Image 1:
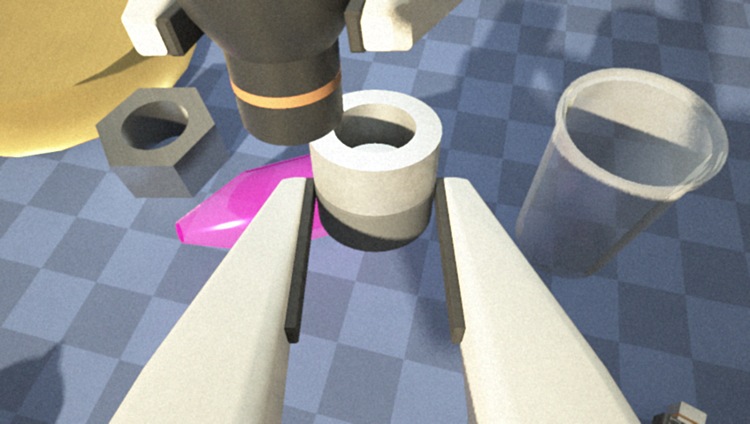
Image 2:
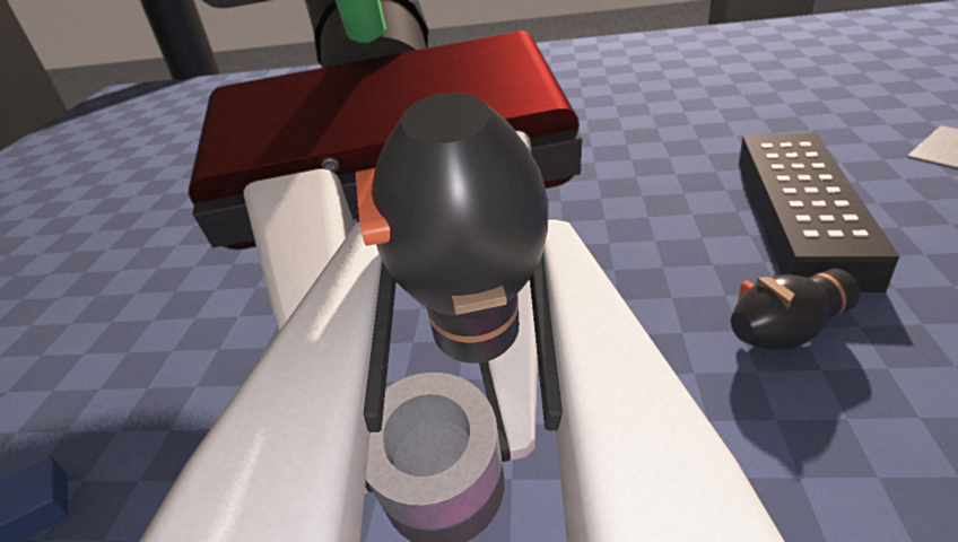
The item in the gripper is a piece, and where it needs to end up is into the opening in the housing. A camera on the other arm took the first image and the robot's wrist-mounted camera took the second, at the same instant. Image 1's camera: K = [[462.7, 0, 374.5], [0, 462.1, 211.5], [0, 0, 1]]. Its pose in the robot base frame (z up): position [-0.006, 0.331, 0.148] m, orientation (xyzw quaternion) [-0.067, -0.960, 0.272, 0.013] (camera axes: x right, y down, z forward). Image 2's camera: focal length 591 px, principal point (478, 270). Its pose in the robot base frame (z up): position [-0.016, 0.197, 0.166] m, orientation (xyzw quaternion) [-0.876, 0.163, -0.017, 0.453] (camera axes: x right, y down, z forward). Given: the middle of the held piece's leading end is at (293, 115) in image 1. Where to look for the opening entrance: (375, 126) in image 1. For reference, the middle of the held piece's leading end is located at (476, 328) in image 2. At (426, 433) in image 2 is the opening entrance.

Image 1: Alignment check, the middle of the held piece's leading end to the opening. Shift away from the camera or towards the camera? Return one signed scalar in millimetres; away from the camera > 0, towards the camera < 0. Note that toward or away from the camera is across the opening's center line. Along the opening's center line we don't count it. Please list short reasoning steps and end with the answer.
Image 1: tip at (293, 115), opening at (375, 126)
Image 2: tip at (476, 328), opening at (426, 433)
Let g be the gap along the axis, d the offset away from image 1's camera, and s the offset to the right in image 1
s ≈ -14.1 mm
In image 1 it looks 1.7 mm out along the axis: 0.81 g + 0.59 d + 0.06 s = 1.7
In image 2 it looks 14.4 mm out along the axis: 0.48 g - 0.88 d + 0.06 s = 14.4
Solving: g = 11.3 mm, d = -11.2 mm
=> +11.2
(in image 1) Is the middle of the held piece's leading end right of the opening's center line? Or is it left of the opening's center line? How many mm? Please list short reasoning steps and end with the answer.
Tip at (293, 115), opening at (375, 126)
Gap along the axis ≈ 11.3 mm
Pushed straight in, it lands at (301, 169)
Its miss has a component of 75.6 px left
Scale that way ≈ 5.37 px/mm
Offset = 75.6 / 5.37 = 14.1 mm
=> left, 14.1 mm
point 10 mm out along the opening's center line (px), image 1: (375, 81)
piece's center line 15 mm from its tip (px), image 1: (278, 23)
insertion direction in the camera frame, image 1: [0.00, 0.69, 0.73]
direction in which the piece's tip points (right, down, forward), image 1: [0.01, 0.68, 0.73]
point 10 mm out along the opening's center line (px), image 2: (416, 406)
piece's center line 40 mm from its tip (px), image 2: (450, 151)
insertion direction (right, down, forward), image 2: [0.09, 0.67, 0.74]
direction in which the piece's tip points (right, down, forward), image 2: [0.08, 0.67, 0.74]
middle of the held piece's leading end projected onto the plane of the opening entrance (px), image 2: (481, 362)
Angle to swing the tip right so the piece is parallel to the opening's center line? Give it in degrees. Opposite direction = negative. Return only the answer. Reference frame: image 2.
+1
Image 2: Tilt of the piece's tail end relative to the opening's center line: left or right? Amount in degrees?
right, 1°
